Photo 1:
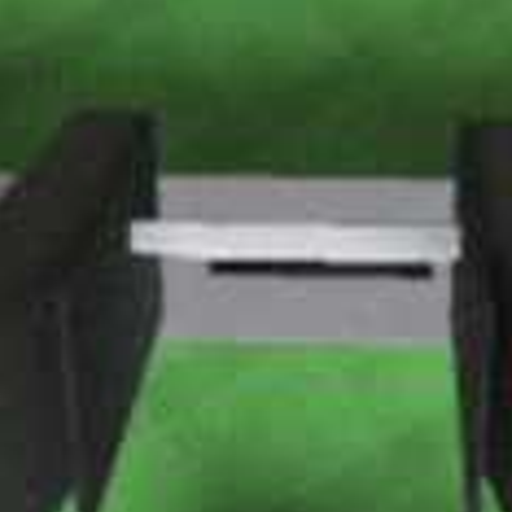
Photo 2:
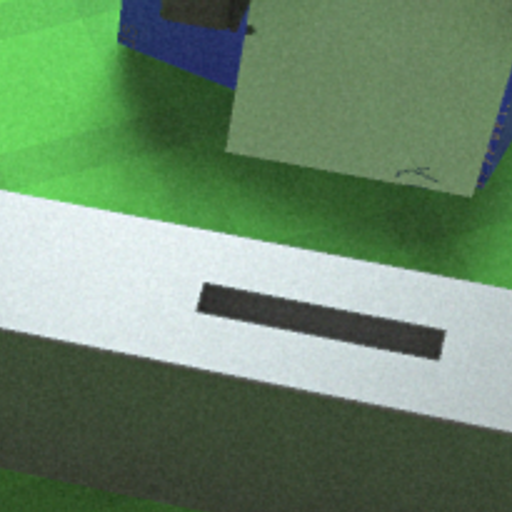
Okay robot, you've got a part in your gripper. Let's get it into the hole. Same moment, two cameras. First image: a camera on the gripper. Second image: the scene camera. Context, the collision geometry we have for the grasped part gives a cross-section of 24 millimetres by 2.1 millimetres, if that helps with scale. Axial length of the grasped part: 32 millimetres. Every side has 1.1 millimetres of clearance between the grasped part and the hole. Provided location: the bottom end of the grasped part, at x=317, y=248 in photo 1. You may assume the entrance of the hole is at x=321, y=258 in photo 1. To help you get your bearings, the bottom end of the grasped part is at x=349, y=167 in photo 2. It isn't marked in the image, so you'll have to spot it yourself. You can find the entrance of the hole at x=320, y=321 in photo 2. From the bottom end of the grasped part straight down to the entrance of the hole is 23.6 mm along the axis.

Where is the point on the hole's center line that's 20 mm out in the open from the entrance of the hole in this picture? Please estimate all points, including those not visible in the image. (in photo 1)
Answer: x=310, y=255
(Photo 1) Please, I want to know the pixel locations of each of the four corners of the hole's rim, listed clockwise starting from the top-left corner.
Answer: x=208, y=238, x=434, y=242, x=434, y=279, x=207, y=275
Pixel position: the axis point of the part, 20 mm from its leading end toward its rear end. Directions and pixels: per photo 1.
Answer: x=305, y=242
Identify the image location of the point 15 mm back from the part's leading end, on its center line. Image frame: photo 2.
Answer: x=376, y=51
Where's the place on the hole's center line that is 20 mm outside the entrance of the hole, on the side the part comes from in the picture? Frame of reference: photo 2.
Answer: x=352, y=190
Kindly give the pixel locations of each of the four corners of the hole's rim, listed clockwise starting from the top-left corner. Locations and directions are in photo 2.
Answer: x=203, y=281, x=446, y=330, x=439, y=361, x=194, y=312
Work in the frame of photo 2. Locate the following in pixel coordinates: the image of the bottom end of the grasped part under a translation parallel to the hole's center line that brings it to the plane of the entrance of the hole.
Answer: x=311, y=324
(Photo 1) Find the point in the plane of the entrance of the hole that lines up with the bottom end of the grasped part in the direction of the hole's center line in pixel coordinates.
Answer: x=328, y=253
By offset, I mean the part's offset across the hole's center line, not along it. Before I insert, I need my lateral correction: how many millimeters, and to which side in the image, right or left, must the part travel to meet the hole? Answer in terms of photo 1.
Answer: 0.9 mm, left
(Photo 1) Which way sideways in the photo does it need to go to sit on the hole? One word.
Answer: left
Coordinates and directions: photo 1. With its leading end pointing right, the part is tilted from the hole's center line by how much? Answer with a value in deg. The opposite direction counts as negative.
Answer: 0
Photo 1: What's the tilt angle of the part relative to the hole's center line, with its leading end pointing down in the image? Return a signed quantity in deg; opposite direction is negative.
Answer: 0
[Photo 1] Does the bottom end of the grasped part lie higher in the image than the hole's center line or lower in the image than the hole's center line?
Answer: Higher
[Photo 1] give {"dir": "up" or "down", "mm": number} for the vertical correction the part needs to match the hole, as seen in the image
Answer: {"dir": "down", "mm": 0.7}
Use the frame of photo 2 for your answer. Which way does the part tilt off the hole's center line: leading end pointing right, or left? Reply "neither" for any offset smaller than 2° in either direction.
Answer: neither
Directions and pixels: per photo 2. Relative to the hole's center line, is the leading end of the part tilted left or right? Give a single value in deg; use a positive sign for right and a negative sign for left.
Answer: 0
